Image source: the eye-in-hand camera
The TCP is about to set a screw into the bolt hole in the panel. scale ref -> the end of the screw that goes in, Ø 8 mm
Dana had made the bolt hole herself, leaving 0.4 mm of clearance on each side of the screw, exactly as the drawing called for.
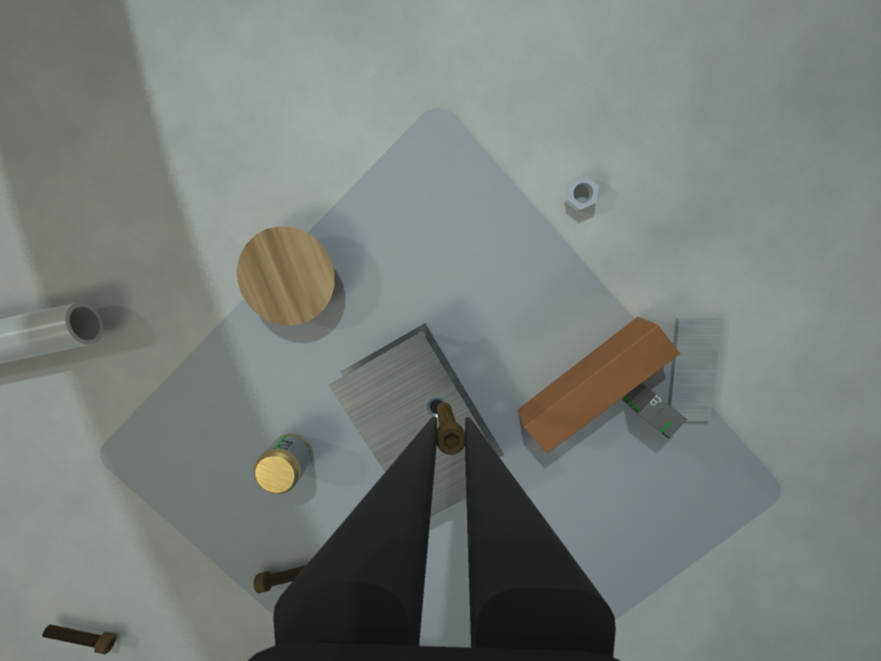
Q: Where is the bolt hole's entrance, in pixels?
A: (437, 407)
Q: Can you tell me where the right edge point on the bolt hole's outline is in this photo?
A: (444, 408)
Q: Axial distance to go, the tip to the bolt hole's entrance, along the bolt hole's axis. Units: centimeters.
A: 2.34 cm
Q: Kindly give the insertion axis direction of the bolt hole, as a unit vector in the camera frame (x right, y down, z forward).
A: [0.03, -0.19, 0.98]
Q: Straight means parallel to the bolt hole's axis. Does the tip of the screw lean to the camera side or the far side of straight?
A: It leans to the far side, by 5°.
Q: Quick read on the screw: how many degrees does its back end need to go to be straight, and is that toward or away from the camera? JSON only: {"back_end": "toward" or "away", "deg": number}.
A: {"back_end": "away", "deg": 5}
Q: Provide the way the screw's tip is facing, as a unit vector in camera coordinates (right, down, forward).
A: [-0.06, -0.10, 0.99]
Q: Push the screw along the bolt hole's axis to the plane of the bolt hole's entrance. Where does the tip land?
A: (445, 394)
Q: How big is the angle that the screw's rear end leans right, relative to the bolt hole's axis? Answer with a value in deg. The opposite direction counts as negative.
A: +5
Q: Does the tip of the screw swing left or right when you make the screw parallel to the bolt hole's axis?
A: right
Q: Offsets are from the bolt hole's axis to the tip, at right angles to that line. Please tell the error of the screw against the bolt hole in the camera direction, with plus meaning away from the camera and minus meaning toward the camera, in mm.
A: -8.2 mm
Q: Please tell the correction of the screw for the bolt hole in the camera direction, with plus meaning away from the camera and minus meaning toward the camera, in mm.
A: +8.2 mm
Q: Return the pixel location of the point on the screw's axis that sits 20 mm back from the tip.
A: (446, 421)
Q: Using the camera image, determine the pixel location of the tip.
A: (444, 409)
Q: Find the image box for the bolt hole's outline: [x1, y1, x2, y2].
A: [429, 400, 444, 414]
